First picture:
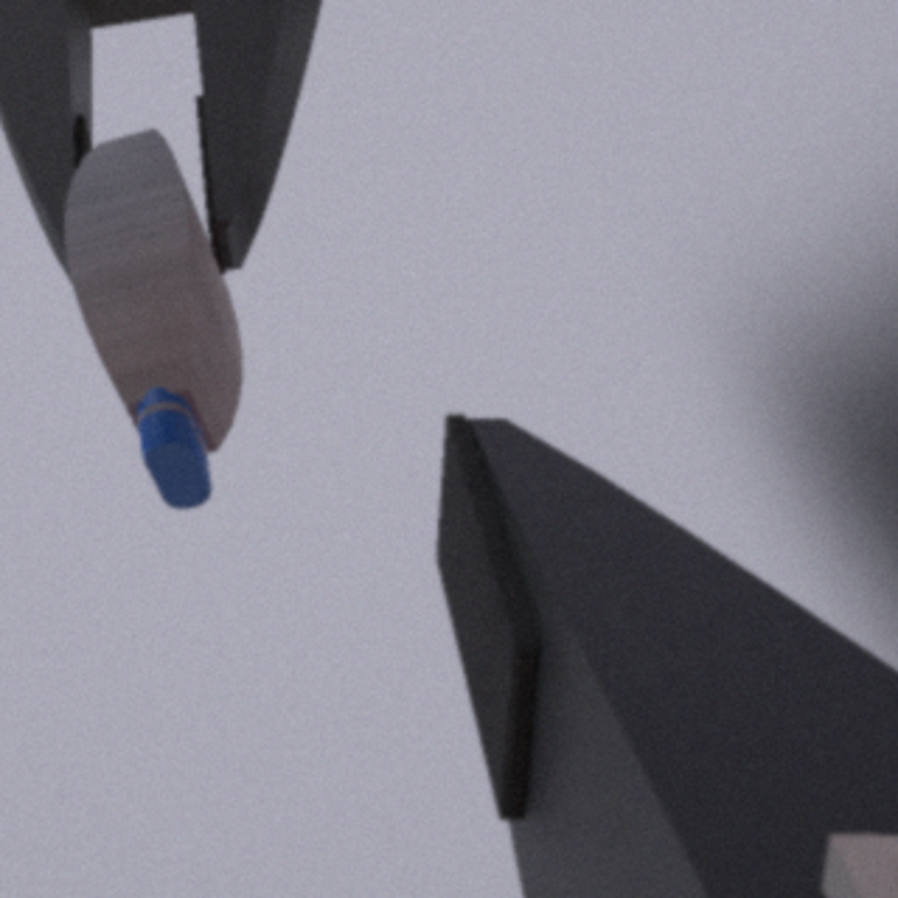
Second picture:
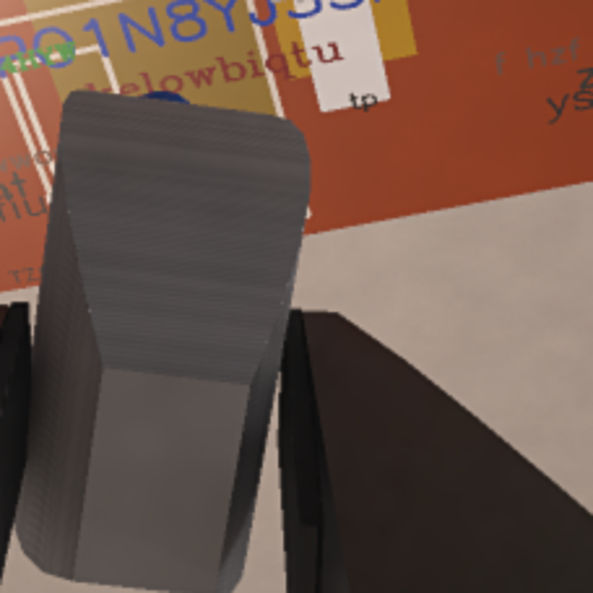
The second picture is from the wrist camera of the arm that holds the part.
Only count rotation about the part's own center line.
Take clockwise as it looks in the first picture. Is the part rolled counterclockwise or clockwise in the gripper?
counterclockwise
